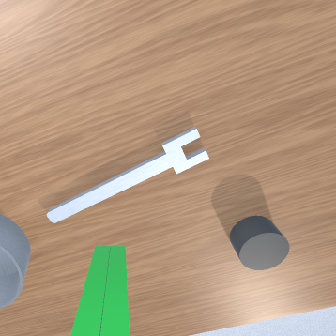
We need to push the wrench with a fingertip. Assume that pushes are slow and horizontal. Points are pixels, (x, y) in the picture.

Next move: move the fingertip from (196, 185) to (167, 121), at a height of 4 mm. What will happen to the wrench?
It slides, and turns counterclockwise by about 30° (seen from above).

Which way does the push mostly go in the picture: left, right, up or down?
up
